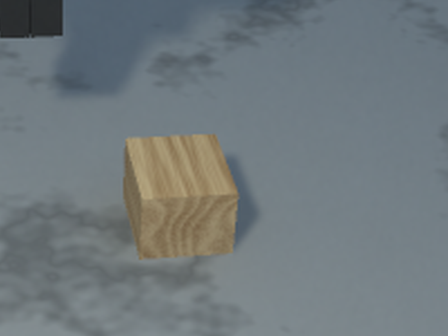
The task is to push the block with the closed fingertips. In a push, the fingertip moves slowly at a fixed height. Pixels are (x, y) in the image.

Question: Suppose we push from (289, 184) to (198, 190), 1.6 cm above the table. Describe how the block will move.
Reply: It slides along with almost no turn.

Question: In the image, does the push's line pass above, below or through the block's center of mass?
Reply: Through it

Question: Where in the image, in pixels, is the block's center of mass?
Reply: (178, 195)
